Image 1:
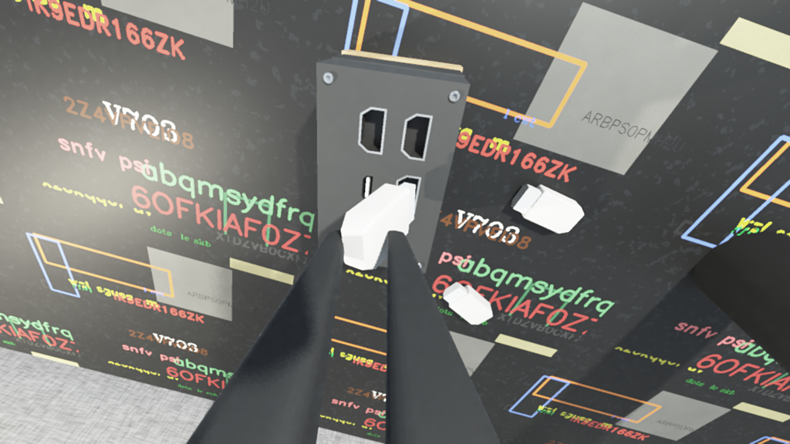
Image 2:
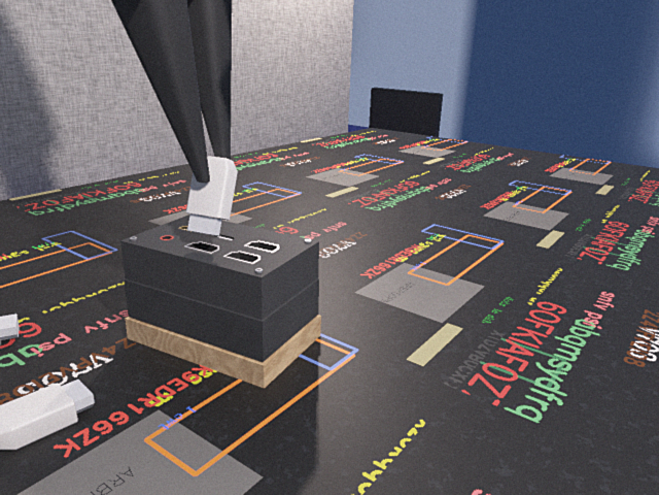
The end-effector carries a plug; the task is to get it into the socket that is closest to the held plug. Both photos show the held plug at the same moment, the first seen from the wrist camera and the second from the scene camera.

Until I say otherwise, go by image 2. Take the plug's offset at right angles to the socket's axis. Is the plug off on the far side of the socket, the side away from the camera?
No
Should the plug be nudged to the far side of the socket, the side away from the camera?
Yes
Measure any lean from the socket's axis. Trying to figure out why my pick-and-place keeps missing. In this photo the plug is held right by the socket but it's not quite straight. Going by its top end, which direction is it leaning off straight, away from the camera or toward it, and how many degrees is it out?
Away from the camera, 18.7°
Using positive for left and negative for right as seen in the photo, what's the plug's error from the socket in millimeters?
-1 mm
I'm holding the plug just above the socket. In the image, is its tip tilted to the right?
No
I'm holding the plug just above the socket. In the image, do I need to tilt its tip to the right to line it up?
Yes
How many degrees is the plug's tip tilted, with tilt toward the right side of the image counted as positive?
-12.4°
